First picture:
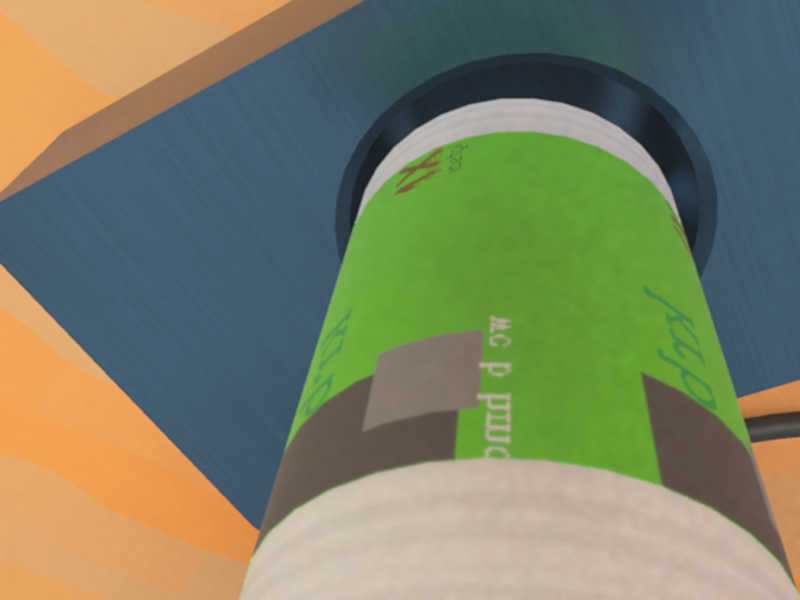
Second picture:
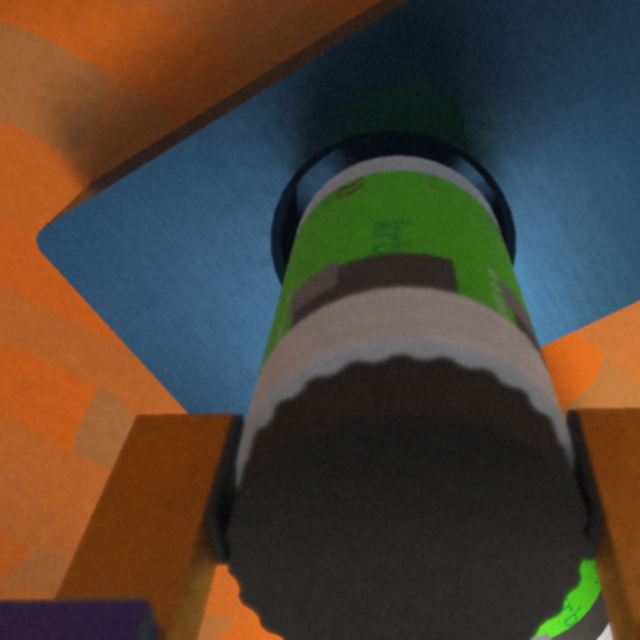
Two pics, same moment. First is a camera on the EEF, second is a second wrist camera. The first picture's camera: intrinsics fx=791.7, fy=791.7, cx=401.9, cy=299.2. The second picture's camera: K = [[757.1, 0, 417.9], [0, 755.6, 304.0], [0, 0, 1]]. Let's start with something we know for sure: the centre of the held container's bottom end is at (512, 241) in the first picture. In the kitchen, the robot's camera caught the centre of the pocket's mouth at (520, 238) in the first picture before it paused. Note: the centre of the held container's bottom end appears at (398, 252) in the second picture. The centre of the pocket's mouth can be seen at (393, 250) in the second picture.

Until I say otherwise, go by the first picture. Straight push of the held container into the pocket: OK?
Yes. It's lined up and straight, so push it straight in.
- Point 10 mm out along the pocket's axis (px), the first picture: (523, 276)
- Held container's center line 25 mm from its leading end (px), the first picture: (512, 350)
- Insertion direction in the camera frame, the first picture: [0.08, -0.59, 0.80]
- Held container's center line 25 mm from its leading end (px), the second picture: (400, 303)
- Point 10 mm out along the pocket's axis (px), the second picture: (392, 270)
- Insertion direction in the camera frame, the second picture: [-0.01, -0.49, 0.87]
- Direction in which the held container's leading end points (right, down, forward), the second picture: [-0.04, -0.47, 0.88]
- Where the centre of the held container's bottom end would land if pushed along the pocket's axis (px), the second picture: (398, 250)
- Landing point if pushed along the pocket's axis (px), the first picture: (512, 238)

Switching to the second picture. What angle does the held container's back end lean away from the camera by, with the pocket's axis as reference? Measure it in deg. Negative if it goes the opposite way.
-1
